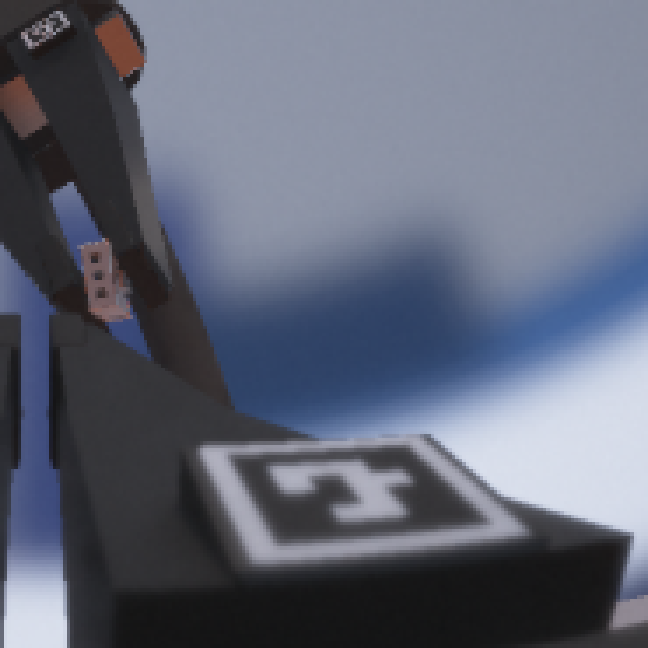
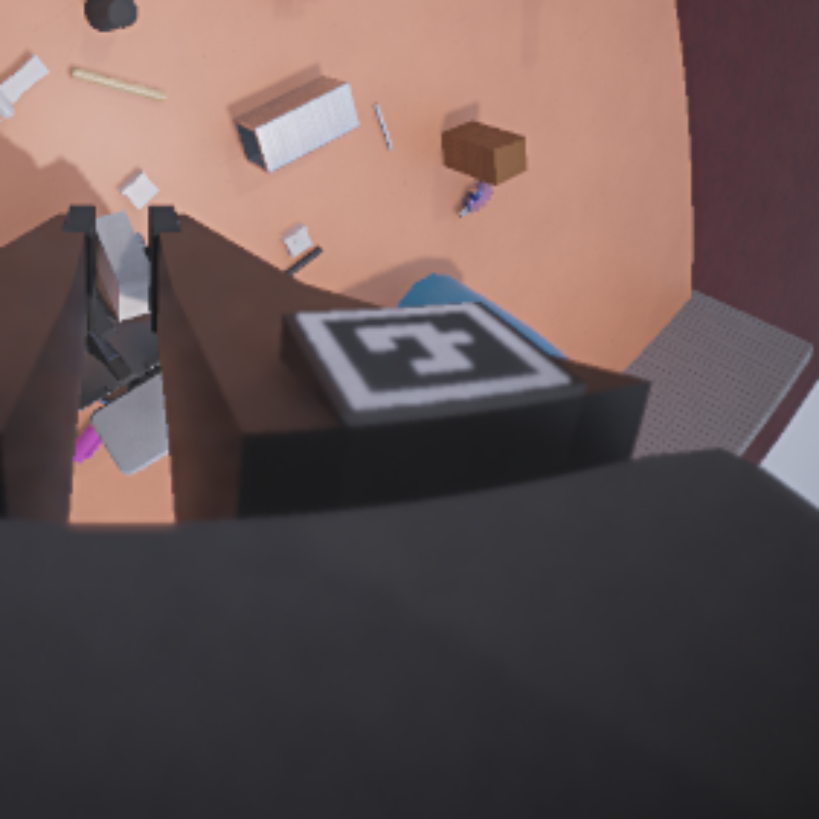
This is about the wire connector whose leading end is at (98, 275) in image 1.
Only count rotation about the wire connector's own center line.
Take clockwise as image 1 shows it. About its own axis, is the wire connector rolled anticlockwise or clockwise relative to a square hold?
Clockwise
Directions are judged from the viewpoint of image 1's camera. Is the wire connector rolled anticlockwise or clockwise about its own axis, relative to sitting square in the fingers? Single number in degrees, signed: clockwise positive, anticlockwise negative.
20
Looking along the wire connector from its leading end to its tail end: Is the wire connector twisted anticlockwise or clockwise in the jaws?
Clockwise
